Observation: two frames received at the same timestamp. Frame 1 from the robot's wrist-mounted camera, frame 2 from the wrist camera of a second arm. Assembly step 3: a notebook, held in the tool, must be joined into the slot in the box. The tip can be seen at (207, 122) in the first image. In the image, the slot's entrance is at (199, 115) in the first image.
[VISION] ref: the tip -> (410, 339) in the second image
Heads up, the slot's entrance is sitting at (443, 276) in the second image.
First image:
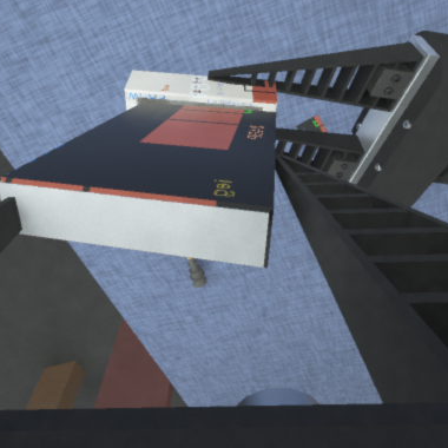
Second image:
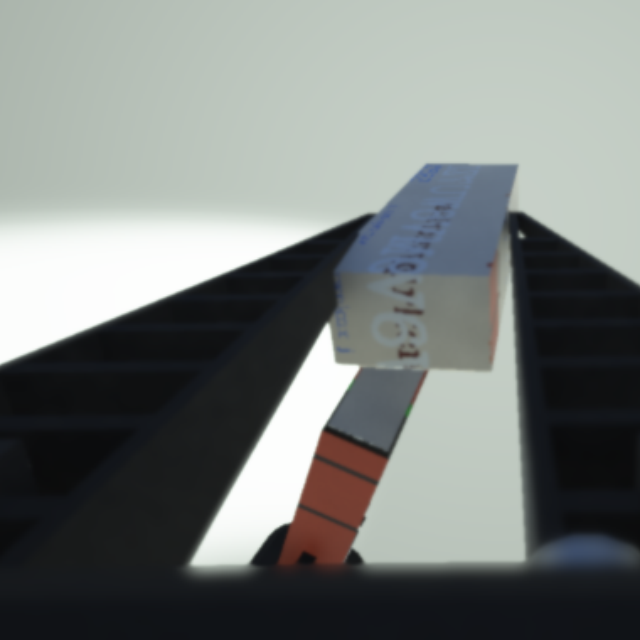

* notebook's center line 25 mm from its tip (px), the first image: (196, 135)
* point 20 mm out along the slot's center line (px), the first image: (196, 138)
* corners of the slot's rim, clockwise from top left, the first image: (136, 98), (263, 108), (258, 132), (139, 122)
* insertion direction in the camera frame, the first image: [0.06, -0.68, 0.73]
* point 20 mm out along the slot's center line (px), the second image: (446, 340)
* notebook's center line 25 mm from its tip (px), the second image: (387, 396)
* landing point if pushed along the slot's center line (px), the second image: (405, 284)
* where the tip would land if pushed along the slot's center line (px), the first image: (209, 103)
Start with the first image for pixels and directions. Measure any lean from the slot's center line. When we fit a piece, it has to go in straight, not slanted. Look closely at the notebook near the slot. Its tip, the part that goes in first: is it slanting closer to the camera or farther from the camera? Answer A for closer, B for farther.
B
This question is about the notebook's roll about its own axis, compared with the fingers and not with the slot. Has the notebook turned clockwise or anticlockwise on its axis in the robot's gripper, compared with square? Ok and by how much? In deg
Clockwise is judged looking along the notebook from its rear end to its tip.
4° clockwise
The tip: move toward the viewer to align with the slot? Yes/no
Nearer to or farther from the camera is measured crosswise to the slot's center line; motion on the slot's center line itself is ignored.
no
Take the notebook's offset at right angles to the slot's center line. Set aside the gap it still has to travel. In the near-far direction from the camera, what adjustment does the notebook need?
Move it farther from the camera.
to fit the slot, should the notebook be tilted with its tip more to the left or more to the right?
left
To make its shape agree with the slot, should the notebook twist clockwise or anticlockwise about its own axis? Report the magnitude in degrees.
4° clockwise
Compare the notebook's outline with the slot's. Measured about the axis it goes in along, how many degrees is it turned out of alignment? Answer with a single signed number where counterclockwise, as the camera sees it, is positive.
+4 degrees
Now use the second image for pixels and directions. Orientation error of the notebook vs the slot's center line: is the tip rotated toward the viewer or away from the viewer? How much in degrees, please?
15° toward
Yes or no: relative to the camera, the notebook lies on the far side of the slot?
No
